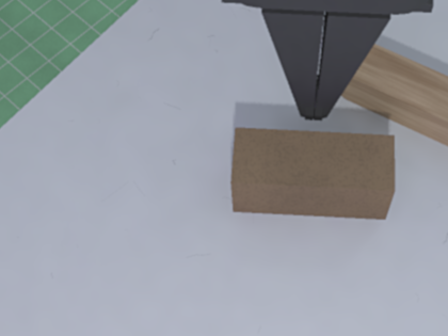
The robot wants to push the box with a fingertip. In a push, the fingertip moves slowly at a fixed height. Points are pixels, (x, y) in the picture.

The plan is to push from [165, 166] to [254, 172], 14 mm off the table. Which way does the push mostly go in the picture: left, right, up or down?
right

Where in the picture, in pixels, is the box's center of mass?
[311, 174]

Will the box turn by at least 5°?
No
